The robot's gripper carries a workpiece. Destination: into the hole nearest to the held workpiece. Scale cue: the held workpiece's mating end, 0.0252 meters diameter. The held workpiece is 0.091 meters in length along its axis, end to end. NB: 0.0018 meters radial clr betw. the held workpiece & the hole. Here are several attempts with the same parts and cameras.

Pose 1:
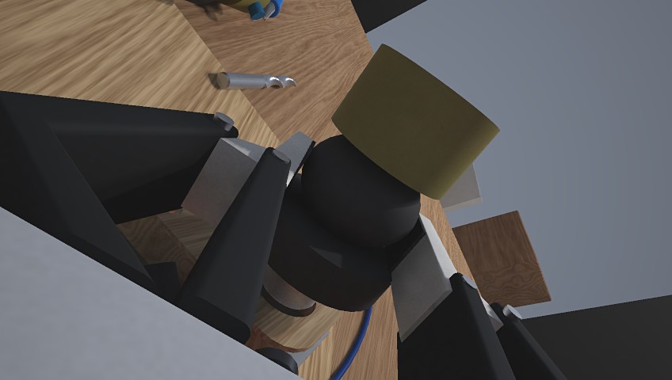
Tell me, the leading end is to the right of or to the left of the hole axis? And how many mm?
0 mm
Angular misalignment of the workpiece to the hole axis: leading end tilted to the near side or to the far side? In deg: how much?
0.0°
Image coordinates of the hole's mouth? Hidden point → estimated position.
[285, 286]
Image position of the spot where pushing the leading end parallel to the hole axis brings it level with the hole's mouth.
[285, 286]

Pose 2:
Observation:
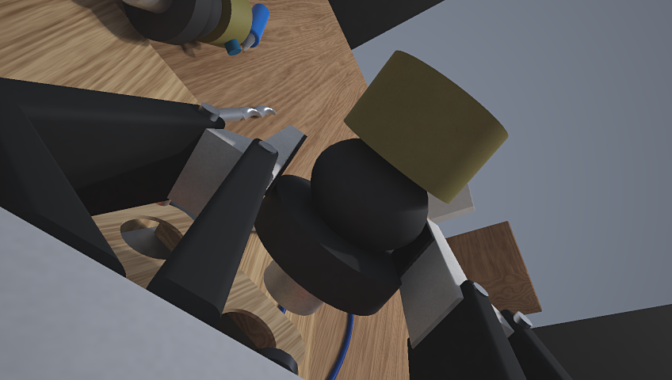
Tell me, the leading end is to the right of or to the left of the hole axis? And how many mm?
Right, 3 mm
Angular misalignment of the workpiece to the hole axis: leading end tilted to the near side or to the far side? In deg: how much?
Near side, 3.1°
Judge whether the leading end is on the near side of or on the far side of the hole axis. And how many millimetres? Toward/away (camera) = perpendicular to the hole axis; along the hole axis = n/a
Far side, 1 mm
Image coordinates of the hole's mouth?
[245, 336]
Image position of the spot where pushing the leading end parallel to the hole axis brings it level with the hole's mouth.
[252, 340]

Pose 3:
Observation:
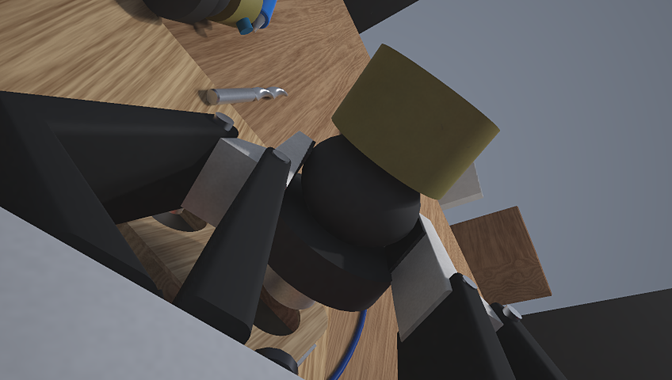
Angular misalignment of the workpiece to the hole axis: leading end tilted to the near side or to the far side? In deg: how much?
Near side, 0.6°
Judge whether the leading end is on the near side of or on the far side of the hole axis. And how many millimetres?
Near side, 2 mm
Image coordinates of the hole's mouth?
[270, 305]
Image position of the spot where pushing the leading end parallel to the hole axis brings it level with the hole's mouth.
[269, 309]

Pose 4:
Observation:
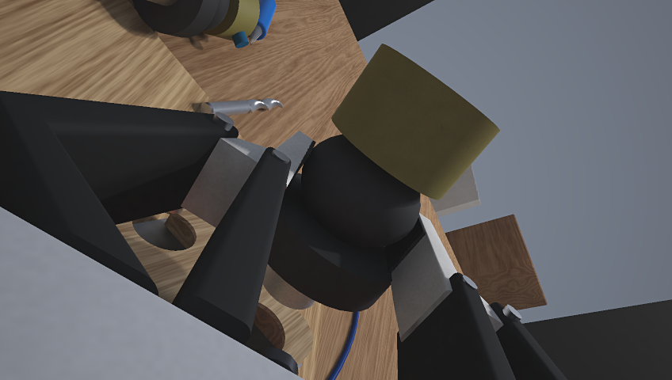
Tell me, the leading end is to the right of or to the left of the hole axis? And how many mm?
0 mm
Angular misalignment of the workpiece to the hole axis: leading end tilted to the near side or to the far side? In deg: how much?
0.0°
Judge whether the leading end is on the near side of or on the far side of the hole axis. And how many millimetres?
0 mm
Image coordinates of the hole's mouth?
[255, 326]
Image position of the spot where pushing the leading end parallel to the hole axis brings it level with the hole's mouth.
[255, 326]

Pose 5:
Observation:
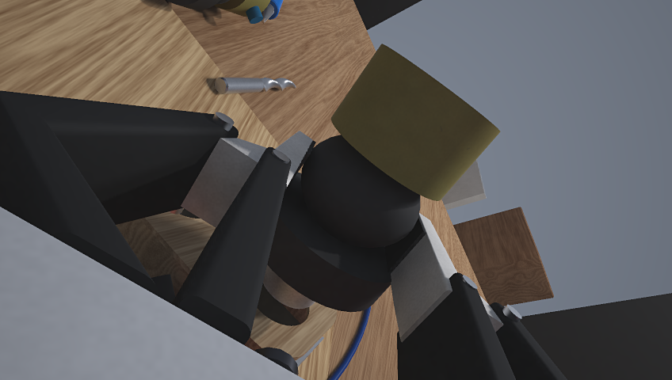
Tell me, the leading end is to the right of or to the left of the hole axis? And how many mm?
0 mm
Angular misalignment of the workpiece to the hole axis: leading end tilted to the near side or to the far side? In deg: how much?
Far side, 0.1°
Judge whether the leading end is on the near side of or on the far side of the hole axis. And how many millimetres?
Near side, 1 mm
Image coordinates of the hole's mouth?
[279, 295]
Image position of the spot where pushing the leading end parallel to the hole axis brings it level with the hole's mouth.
[278, 296]

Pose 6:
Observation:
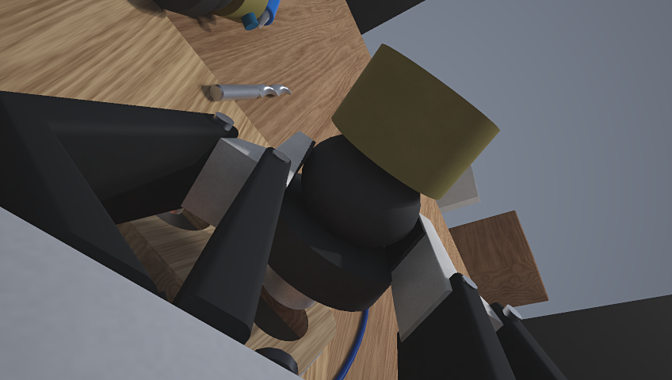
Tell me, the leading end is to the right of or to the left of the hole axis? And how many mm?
Left, 3 mm
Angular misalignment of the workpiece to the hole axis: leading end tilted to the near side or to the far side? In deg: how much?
0.0°
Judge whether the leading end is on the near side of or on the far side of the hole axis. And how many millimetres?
Far side, 3 mm
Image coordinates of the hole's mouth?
[277, 309]
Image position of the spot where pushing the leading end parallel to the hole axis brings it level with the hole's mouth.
[274, 301]

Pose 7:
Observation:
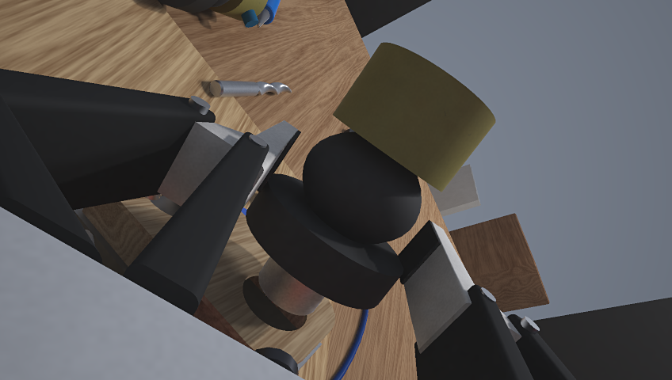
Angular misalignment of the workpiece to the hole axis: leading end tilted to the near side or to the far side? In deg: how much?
Near side, 6.9°
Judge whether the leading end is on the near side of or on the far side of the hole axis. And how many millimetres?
Near side, 3 mm
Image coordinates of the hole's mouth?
[276, 299]
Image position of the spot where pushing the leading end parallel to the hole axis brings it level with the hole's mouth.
[276, 305]

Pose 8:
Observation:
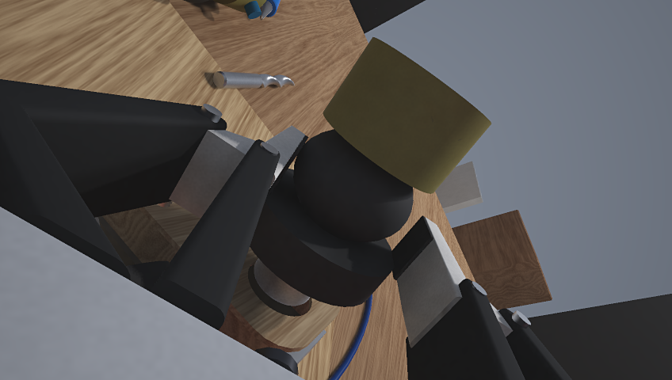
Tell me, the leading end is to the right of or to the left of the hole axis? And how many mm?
Left, 1 mm
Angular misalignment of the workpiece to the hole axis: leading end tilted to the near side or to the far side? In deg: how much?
0.0°
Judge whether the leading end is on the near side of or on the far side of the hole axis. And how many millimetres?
Far side, 1 mm
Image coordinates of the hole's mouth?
[281, 286]
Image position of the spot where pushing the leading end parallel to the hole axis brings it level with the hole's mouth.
[279, 283]
